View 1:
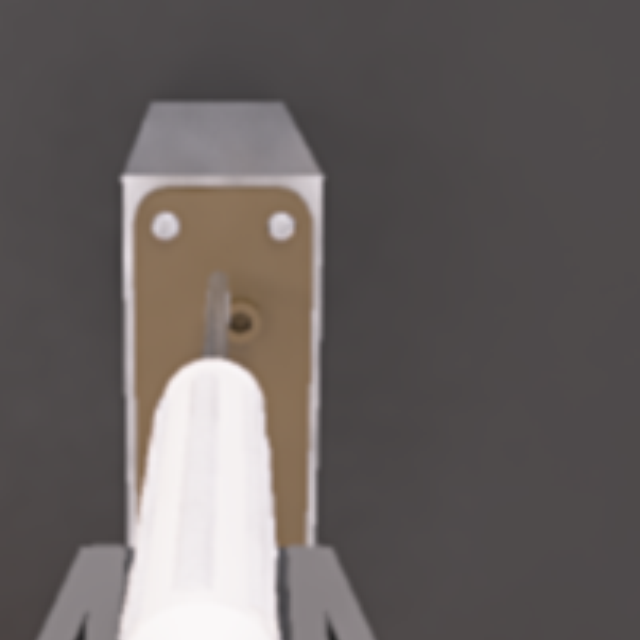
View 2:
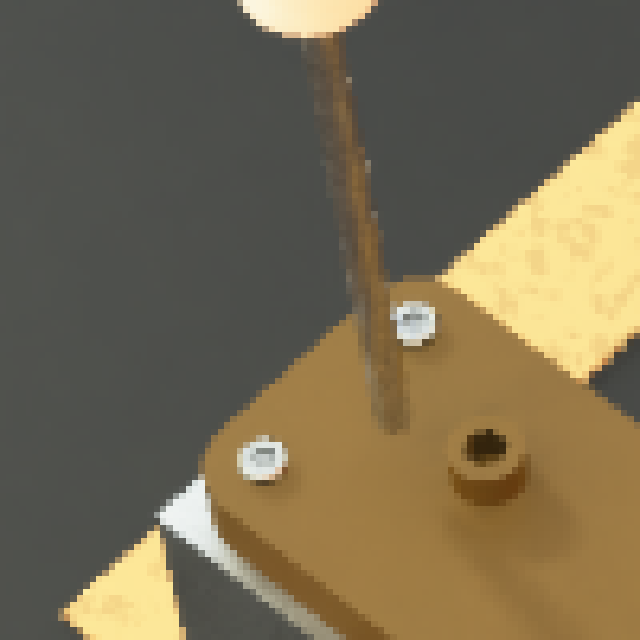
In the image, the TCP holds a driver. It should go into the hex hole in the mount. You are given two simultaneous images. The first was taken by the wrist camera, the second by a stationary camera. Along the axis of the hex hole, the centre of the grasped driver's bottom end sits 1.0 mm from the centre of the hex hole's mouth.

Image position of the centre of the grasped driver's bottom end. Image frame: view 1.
(218, 280)
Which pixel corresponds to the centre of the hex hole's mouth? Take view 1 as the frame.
(240, 323)
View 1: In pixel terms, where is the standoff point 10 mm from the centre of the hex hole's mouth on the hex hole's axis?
(241, 338)
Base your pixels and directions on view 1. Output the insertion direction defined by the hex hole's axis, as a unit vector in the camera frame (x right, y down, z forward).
[0.00, -0.32, 0.95]
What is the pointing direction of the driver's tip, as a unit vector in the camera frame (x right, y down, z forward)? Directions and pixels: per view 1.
[0.02, -0.33, 0.94]
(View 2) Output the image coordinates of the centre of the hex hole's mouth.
(485, 447)
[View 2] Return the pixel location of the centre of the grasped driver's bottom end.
(394, 420)
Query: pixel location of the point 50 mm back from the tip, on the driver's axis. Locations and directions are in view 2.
(332, 93)
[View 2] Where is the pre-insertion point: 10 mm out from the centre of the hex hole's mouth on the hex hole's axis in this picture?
(475, 384)
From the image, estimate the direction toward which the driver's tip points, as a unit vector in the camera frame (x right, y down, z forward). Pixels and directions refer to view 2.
[-0.01, 0.50, 0.86]
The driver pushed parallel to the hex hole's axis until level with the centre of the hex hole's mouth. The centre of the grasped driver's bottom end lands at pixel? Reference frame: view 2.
(395, 427)
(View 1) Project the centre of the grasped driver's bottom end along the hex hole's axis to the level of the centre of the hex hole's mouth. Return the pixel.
(218, 278)
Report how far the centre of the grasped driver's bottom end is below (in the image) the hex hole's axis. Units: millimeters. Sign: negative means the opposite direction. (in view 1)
-7
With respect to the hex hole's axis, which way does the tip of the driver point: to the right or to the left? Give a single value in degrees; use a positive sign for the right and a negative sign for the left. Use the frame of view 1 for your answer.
1
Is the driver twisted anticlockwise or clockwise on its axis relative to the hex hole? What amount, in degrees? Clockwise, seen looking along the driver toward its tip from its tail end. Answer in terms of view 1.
Unclear from this view: somewhere between 9° clockwise and 28° anticlockwise. A closer look or another angle would help.
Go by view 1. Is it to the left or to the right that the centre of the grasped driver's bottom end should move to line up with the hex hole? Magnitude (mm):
right, 4 mm
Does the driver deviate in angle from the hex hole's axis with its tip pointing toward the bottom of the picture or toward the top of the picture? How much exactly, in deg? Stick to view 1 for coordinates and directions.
0°
